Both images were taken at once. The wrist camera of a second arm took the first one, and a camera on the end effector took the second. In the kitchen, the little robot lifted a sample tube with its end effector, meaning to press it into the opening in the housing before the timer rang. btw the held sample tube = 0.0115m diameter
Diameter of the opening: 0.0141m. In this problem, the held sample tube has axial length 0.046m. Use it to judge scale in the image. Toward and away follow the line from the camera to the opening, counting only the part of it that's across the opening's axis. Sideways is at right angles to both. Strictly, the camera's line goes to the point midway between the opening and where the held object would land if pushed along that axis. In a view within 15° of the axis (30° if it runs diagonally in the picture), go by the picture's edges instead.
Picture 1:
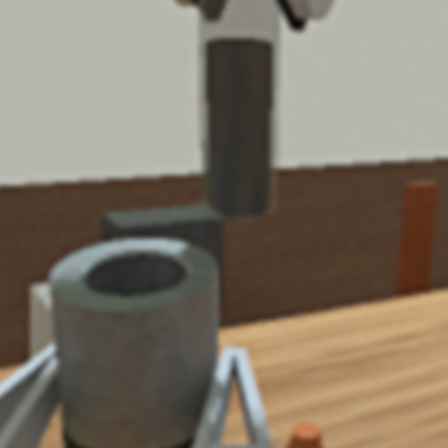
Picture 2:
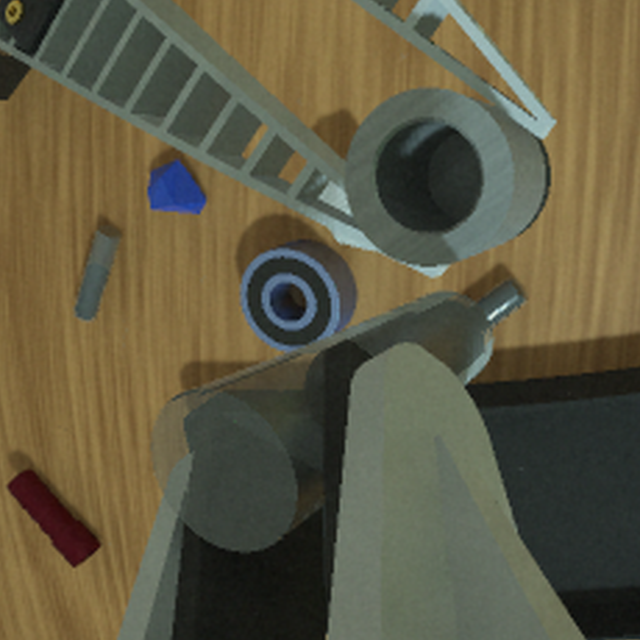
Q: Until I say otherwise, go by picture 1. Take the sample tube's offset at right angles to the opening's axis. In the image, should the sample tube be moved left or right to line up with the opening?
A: Left
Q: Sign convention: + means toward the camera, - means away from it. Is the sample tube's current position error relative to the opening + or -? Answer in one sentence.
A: The error is -.
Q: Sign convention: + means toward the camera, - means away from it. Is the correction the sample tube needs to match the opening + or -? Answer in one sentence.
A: The correction is +.
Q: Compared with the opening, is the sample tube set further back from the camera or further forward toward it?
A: Further back
